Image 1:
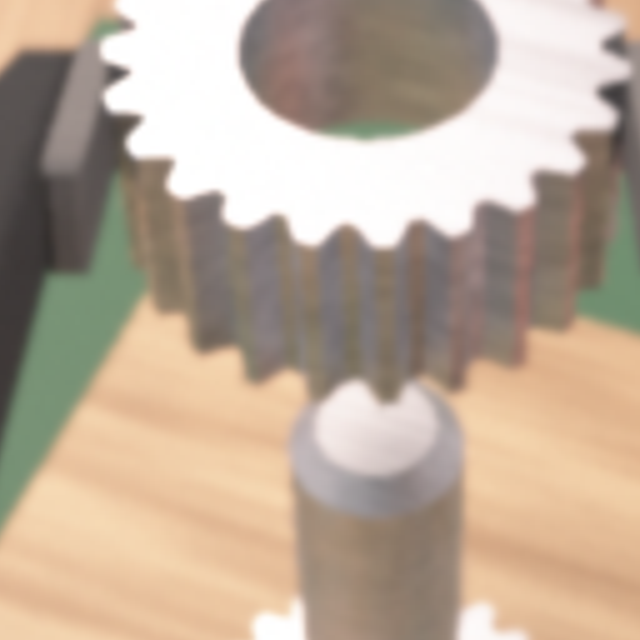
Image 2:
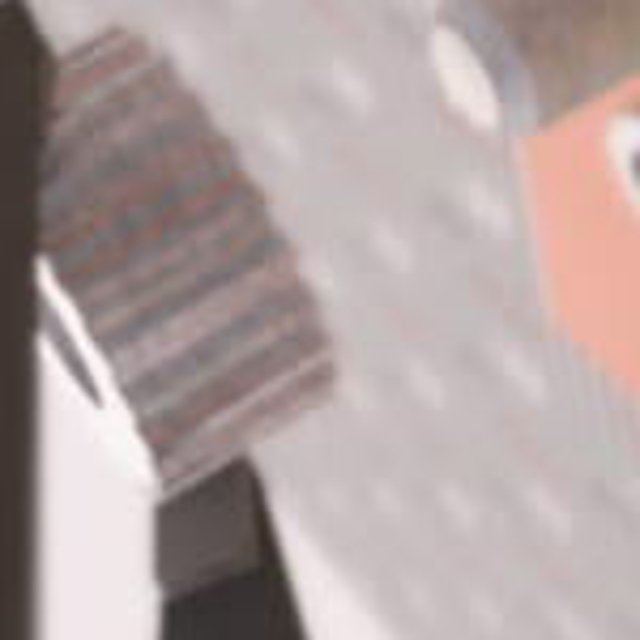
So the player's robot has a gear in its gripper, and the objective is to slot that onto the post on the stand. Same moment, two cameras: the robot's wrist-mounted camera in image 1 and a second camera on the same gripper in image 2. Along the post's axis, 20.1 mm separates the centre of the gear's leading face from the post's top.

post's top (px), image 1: [376, 425]
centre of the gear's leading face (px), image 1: [372, 211]
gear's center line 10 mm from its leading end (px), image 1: [368, 98]
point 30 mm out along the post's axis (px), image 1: [370, 118]
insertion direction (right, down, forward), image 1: [0.00, 0.68, 0.73]
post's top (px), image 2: [463, 77]
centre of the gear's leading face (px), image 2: [218, 213]
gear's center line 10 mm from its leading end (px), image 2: [97, 285]
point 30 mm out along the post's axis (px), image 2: [104, 290]
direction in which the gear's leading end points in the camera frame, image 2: [0.85, -0.51, 0.15]
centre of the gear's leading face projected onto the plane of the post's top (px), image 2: [453, 74]
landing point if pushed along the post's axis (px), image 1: [376, 406]
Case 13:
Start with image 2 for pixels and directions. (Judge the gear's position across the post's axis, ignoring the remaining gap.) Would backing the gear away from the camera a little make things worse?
Yes
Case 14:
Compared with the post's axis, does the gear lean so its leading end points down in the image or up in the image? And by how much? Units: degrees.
0 degrees
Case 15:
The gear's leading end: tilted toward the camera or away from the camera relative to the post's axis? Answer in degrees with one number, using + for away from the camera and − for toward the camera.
0
